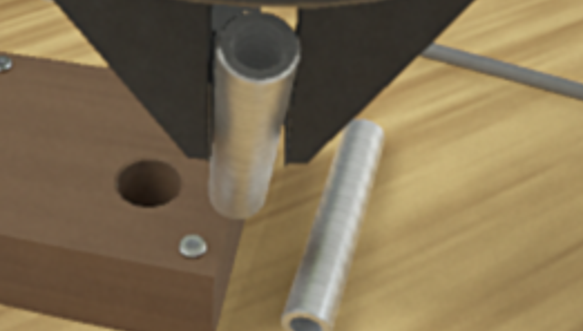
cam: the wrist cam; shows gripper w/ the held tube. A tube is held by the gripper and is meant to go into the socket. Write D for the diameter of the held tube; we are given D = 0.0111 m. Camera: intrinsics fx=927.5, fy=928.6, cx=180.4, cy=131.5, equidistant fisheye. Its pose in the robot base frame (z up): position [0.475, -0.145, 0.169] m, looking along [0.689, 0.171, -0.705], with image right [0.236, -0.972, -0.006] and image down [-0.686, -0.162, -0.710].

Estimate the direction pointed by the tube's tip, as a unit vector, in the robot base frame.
[0.37, 0.09, -0.92]
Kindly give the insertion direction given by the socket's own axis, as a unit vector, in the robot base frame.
[0.00, 0.00, -1.00]
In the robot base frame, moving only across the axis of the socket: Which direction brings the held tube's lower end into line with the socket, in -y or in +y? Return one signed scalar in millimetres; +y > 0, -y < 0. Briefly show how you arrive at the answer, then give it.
Move right ≈ -17.6 mm, along [0.23, -0.97, 0.00]
Move away from the camera ≈ 10.3 mm, along [0.97, 0.23, 0.00]
y: -17.6 × -0.97 + 10.3 × 0.23 = 19.4 mm
Answer: 19.4
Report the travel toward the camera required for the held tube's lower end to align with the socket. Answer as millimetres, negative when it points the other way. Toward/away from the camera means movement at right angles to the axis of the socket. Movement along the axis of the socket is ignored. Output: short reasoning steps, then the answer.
Tip at (237,191), socket at (149,181)
Gap along the axis ≈ 8.4 mm
Pushed straight in, it lands at (235,219)
Its miss has a component of 38.5 px toward the camera
Scale that way ≈ 3.72 px/mm
Offset = 38.5 / 3.72 = 10.3 mm
Answer: -10.3
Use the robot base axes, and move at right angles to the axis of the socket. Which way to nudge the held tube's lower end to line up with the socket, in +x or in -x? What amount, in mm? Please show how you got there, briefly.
Move right ≈ -17.6 mm, along [0.23, -0.97, 0.00]
Move away from the camera ≈ 10.3 mm, along [0.97, 0.23, 0.00]
x: -17.6 × 0.23 + 10.3 × 0.97 = 5.9 mm
Answer: +x, 5.9 mm
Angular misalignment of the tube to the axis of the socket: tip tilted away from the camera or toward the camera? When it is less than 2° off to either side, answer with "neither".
Away
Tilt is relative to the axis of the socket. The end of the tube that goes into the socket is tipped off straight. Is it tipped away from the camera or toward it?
away
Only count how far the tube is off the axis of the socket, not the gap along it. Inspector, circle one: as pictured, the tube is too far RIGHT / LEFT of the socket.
Right
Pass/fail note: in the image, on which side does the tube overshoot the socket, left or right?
Right
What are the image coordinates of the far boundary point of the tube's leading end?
(237,165)
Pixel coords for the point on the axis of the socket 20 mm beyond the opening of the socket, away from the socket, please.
(145,111)
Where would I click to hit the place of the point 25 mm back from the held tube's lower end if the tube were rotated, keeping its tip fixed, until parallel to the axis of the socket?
(242,96)
